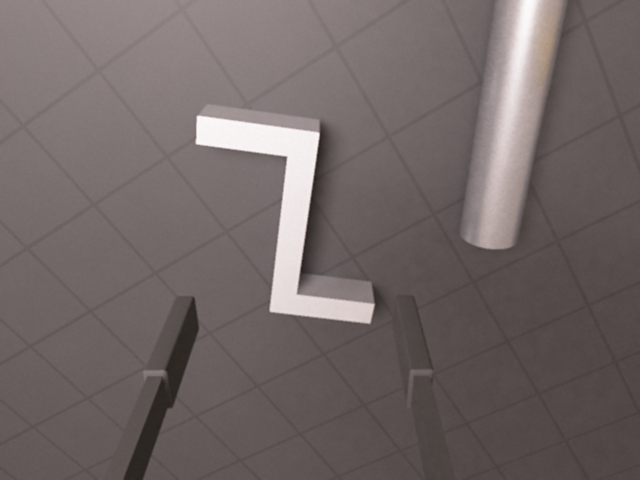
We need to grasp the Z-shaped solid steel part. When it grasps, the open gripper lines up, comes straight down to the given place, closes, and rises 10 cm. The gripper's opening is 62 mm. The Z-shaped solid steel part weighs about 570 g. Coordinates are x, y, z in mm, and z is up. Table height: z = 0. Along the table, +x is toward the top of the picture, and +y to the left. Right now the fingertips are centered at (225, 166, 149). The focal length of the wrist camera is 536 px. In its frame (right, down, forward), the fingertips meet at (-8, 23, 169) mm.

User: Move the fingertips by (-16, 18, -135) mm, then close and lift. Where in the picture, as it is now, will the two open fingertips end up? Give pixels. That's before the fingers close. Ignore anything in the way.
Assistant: (218, 193) and (330, 192)

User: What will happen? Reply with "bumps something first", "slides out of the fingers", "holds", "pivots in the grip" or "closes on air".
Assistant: holds

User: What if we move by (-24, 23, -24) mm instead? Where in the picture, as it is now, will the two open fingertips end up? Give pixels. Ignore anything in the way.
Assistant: (155, 327) and (320, 327)

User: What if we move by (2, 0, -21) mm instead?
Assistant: (209, 272) and (386, 271)

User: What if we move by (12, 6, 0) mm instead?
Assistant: (173, 280) and (375, 279)

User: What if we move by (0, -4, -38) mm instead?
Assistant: (228, 253) and (391, 252)

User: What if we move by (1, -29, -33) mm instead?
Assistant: (293, 259) and (461, 258)

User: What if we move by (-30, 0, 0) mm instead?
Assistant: (206, 384) and (387, 383)

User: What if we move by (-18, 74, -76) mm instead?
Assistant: (76, 246) and (211, 245)

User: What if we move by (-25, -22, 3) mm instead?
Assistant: (268, 379) and (454, 379)
